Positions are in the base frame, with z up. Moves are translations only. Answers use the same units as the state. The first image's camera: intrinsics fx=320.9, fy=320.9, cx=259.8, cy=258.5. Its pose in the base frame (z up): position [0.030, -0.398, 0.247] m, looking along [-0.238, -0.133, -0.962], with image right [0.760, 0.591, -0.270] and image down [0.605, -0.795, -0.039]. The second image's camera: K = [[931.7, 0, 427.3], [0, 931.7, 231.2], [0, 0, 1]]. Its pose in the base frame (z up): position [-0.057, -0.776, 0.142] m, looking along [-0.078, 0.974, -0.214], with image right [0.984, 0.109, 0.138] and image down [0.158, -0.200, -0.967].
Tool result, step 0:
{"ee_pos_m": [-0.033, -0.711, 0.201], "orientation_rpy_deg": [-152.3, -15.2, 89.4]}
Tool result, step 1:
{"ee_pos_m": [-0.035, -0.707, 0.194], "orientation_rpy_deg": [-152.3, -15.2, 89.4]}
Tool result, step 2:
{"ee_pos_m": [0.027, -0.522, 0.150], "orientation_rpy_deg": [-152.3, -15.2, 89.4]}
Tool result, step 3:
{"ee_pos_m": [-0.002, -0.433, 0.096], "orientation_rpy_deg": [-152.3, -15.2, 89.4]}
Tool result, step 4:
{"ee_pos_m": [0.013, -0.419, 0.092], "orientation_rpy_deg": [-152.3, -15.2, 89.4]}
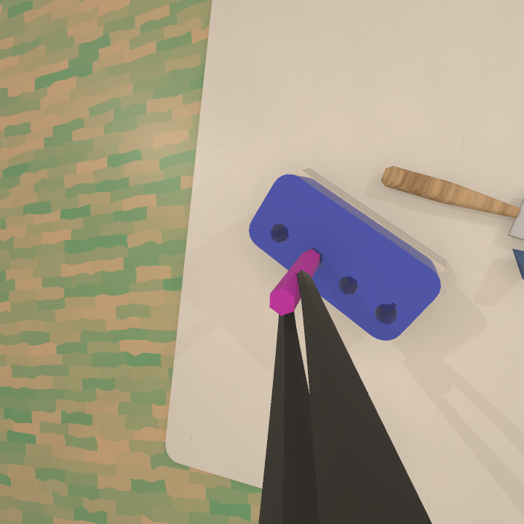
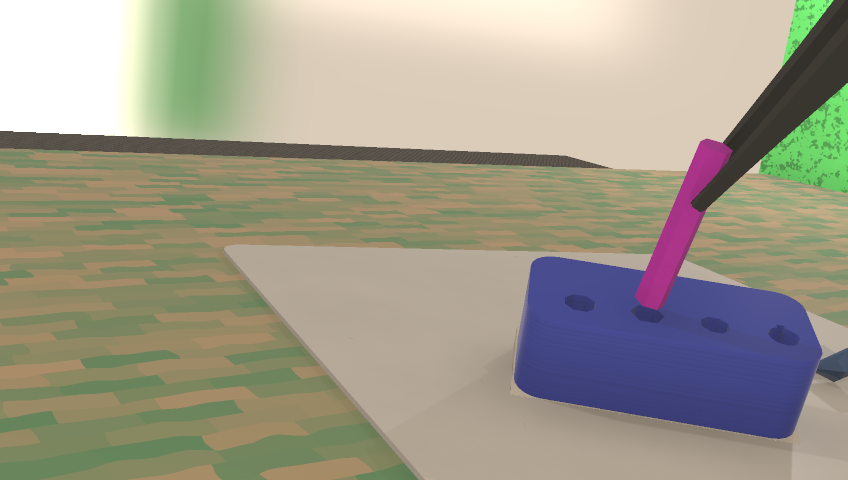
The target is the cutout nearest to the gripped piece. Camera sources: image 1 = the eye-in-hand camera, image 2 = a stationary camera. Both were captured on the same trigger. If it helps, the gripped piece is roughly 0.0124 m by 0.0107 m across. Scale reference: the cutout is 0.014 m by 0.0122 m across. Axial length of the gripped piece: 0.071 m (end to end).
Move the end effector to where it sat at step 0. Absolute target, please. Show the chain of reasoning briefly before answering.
Now at [0.013, -0.419, 0.092]
Move by [-0.046, -0.292, 0.109]
x: 0.013 - 0.046 = -0.033
y: -0.419 - 0.292 = -0.711
z: 0.092 + 0.109 = 0.201
So: [-0.033, -0.711, 0.201]
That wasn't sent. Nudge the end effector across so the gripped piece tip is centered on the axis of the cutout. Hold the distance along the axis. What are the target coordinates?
[0.013, -0.420, 0.092]
